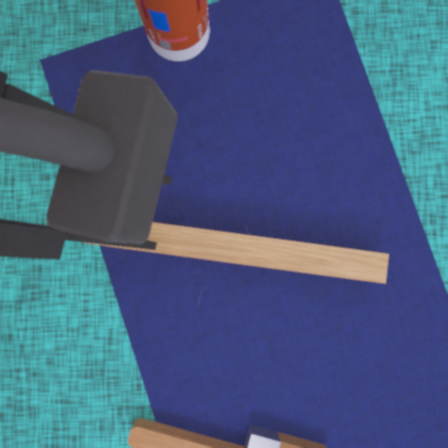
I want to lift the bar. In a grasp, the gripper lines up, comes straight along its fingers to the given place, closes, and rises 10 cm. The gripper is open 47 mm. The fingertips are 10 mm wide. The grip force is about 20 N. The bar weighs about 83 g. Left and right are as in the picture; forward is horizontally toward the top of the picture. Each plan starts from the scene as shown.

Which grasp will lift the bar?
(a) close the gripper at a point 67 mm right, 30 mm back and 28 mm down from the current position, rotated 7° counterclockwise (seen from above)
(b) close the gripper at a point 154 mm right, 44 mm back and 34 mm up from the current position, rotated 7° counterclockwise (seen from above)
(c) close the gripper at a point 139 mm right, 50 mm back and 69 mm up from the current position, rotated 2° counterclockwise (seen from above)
(a)

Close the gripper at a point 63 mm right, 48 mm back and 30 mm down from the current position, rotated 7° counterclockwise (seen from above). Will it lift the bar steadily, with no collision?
No

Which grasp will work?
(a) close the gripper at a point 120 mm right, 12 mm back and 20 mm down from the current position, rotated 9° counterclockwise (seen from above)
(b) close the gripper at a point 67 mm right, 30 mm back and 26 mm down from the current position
(b)

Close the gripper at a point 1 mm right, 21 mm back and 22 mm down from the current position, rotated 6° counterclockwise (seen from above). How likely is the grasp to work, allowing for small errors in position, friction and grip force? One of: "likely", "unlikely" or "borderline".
likely

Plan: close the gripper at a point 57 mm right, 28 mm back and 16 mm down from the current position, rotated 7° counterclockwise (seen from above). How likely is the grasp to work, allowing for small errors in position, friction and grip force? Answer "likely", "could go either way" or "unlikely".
could go either way
